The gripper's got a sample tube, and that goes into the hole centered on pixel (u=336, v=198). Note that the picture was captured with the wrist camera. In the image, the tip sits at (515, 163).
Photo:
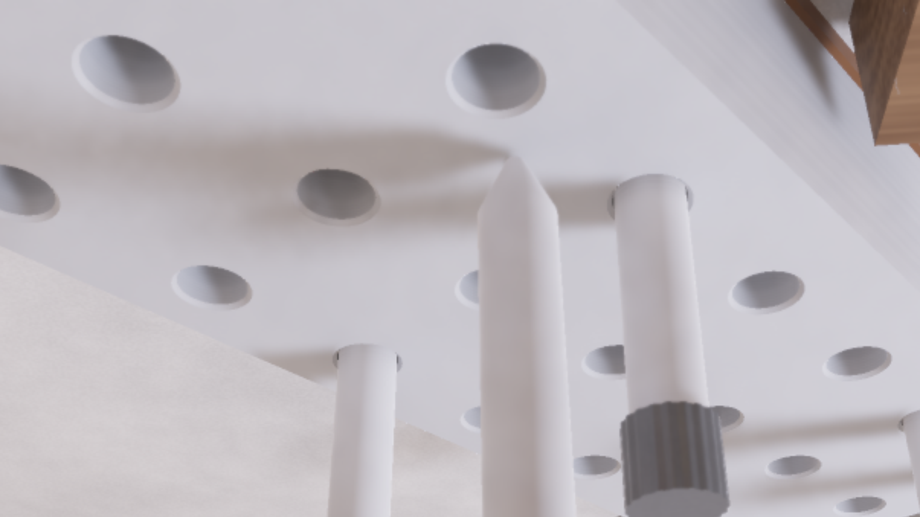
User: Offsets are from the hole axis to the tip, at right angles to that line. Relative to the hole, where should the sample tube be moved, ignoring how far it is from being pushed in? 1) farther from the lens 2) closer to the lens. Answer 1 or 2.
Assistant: 1
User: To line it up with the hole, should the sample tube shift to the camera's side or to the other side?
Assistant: the other side
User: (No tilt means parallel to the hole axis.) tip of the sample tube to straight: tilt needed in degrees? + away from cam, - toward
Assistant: -2°
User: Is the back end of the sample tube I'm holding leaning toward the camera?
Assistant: Yes.
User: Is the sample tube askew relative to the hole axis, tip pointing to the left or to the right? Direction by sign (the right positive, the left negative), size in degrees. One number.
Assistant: -1
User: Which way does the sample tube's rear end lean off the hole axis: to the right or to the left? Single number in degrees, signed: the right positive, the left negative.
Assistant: 1
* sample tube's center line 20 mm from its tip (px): (520, 295)
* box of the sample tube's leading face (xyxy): [505, 156, 524, 169]
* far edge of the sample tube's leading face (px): (514, 170)
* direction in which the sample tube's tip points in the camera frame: [-0.04, -0.88, 0.47]
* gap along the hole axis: 1.4 mm
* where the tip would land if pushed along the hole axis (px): (515, 154)
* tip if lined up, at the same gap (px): (335, 207)
